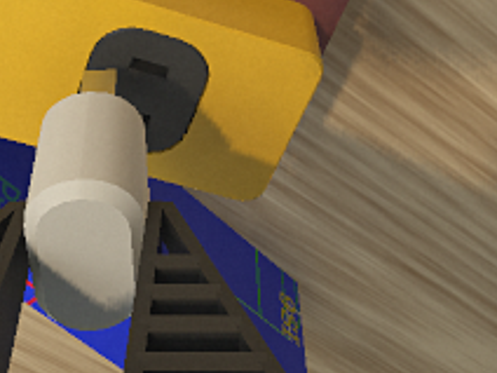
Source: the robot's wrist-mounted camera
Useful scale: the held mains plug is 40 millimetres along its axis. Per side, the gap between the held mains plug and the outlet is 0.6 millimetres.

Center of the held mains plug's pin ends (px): [102, 98]
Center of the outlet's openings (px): [140, 93]
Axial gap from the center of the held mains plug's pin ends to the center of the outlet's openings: 0.004 m
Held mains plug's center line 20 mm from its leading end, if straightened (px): [86, 171]
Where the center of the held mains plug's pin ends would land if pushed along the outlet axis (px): [105, 86]
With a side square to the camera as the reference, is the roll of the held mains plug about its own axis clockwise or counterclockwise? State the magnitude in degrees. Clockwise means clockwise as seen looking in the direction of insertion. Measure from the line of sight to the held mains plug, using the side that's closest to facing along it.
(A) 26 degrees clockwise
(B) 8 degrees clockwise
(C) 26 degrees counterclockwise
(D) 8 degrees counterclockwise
D
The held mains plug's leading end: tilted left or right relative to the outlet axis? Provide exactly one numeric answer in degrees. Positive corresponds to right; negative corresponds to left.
-5
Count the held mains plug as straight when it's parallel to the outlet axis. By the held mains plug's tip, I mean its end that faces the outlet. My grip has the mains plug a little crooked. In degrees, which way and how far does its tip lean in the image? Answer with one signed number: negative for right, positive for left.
5°
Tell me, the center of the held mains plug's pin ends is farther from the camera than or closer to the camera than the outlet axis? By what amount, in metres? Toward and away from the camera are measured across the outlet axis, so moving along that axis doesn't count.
0.000 m
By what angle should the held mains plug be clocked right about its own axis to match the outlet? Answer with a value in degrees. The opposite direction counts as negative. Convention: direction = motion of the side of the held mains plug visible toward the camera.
+20
